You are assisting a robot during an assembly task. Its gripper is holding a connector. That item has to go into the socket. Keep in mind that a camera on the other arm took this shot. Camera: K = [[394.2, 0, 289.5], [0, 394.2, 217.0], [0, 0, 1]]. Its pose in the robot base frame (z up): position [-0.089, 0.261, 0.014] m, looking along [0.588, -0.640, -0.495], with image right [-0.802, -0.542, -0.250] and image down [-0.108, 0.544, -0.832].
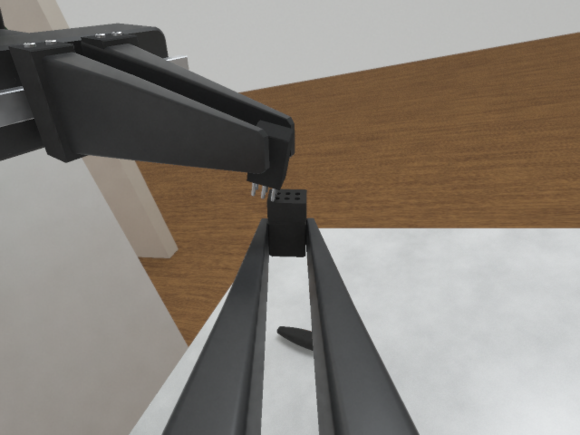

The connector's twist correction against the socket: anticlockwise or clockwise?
The twist correction is anticlockwise.
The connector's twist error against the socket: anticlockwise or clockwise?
The twist error is clockwise.
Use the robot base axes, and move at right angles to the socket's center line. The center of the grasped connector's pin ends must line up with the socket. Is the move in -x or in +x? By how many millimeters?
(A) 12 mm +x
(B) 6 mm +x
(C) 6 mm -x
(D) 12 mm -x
C
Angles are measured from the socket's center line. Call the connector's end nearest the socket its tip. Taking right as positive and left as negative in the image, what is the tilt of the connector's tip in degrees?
-9.0°
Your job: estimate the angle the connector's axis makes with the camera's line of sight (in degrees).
50.2 degrees
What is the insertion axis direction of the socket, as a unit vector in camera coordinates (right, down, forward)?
[0.01, 0.85, 0.53]
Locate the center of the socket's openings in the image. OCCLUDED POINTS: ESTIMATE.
[287, 195]
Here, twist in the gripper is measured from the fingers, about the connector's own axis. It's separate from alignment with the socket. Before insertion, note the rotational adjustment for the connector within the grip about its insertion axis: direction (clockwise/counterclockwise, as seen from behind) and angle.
Clockwise, 23.6°
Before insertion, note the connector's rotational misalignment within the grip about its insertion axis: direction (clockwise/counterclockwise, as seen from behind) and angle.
Counterclockwise, 23.6°
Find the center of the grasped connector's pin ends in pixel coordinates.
[264, 194]
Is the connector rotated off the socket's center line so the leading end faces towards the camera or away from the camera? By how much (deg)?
away, 11.4 degrees
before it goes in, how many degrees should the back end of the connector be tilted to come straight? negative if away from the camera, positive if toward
-11.4°
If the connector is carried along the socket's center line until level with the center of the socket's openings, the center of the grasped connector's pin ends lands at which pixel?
[264, 197]
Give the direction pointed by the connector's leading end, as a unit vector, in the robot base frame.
[0.44, 0.05, -0.90]
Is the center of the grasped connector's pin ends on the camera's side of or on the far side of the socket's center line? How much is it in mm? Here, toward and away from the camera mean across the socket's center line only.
camera's side, 1 mm
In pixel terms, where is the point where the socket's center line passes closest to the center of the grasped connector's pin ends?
[287, 192]
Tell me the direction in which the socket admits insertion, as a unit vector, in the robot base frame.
[0.21, 0.12, -0.97]
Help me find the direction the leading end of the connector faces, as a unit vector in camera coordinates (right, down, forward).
[-0.16, 0.72, 0.67]
